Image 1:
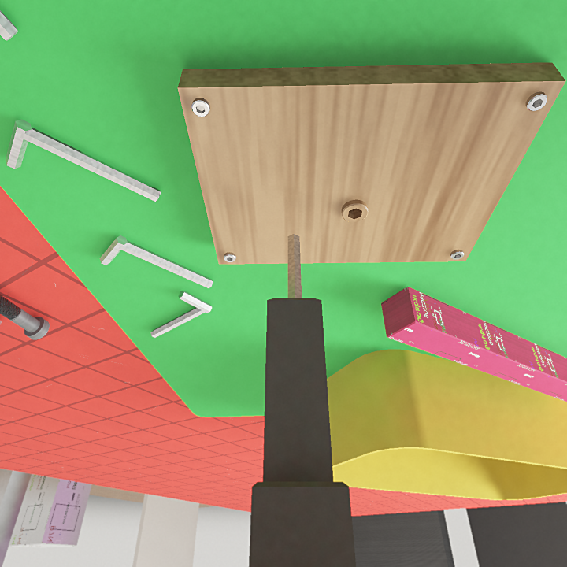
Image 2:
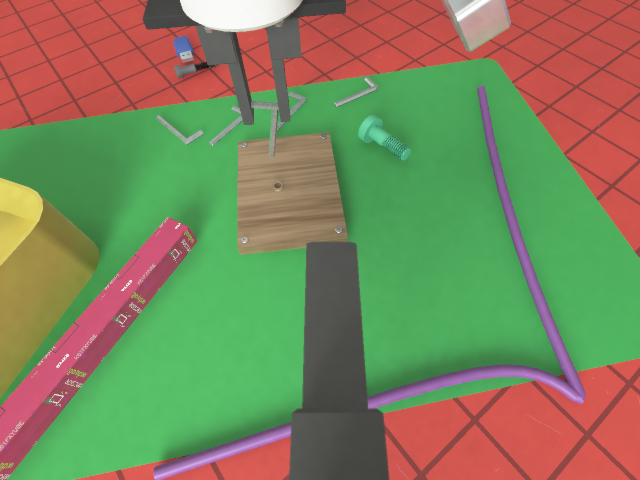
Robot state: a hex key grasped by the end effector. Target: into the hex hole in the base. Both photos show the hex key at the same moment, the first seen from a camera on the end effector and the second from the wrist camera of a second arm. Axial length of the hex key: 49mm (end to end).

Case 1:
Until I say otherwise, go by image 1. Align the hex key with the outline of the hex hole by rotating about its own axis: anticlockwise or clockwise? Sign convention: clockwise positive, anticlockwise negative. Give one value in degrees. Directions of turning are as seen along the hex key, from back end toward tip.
-1
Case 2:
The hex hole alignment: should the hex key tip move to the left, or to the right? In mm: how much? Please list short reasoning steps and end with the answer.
Tip at (293, 238), hex hole at (355, 213)
Gap along the axis ≈ 9.6 mm
Pushed straight in, it lands at (293, 219)
Its miss has a component of 62.1 px to the left
Scale that way ≈ 2.75 px/mm
Offset = 62.1 / 2.75 = 22.6 mm
Answer: right, 22.6 mm
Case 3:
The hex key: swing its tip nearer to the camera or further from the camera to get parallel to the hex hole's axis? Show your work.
If it were straight, the hex key would be seen about 49° from end-on
It's seen about 37° from end-on
Its back end leans 49 - 37 = 12° nearer to the camera, so its tip points further from the camera
Answer: nearer
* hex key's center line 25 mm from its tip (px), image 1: (294, 287)
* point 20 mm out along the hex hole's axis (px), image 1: (361, 256)
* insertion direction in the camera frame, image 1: [0.00, -0.82, 0.58]
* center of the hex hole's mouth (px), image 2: (277, 185)
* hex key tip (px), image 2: (271, 155)
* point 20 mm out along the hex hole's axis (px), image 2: (274, 167)
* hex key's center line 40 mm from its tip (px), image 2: (274, 114)
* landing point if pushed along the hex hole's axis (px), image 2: (273, 164)
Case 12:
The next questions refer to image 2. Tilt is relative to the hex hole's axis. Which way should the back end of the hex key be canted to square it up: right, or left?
It should be canted left.
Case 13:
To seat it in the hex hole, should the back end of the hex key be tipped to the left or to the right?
left
